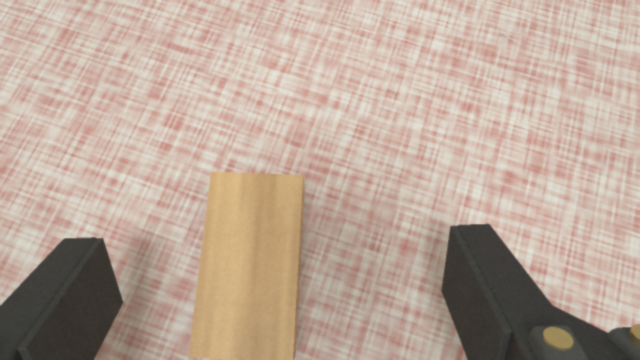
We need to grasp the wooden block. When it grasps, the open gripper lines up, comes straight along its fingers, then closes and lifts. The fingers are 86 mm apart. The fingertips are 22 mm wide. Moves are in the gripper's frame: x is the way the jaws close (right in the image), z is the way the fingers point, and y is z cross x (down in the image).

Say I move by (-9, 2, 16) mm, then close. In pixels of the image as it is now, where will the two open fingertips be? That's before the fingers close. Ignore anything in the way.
(105, 242) and (398, 231)

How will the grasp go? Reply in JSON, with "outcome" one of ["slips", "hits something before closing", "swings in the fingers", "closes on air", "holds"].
{"outcome": "holds"}

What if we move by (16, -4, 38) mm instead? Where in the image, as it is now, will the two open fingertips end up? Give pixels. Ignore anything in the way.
(205, 184) and (464, 176)
